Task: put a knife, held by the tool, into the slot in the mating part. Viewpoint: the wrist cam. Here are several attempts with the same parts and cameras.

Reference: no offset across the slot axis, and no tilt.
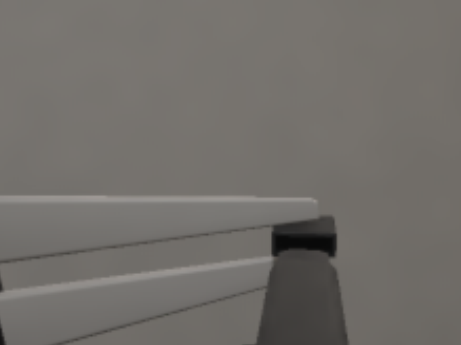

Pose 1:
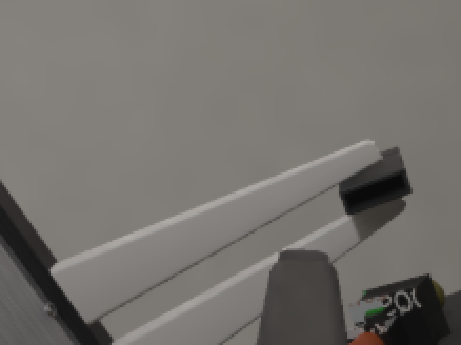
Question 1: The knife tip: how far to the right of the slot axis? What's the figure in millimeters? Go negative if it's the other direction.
-21.3

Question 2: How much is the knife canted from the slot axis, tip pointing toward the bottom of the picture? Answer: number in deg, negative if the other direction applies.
+6

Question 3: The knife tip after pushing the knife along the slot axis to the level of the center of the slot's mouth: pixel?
[304, 249]

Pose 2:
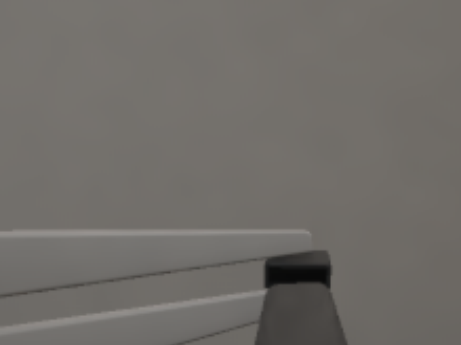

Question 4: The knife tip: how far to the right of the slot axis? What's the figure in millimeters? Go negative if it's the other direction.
-0.1

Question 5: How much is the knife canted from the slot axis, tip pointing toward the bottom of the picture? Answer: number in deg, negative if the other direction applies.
+2

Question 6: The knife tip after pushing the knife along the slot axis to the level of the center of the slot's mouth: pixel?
[297, 283]

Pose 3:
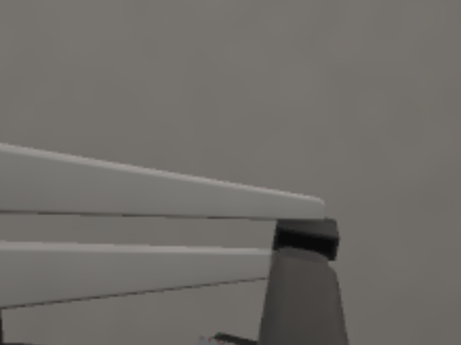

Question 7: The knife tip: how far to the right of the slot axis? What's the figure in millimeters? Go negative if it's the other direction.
-0.9

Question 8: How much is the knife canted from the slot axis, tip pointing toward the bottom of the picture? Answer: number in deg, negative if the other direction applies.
0

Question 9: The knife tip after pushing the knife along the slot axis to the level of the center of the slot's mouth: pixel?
[302, 244]
